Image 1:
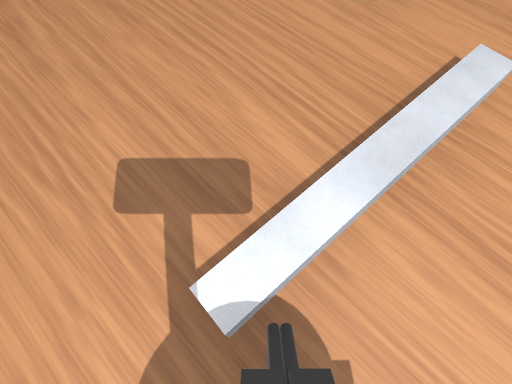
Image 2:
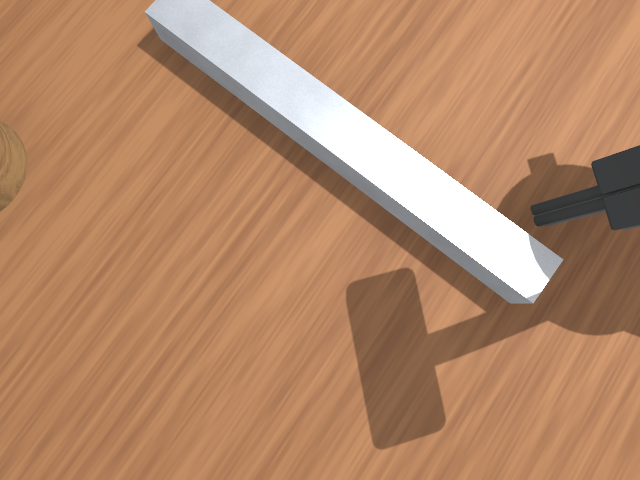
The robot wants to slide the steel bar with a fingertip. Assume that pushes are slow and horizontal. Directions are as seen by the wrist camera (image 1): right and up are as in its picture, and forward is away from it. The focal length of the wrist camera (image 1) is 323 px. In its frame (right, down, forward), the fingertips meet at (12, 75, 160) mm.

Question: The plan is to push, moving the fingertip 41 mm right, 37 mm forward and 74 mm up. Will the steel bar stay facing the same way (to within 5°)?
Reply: No.

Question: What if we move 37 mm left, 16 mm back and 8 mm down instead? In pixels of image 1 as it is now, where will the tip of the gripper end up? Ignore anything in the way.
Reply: (199, 377)
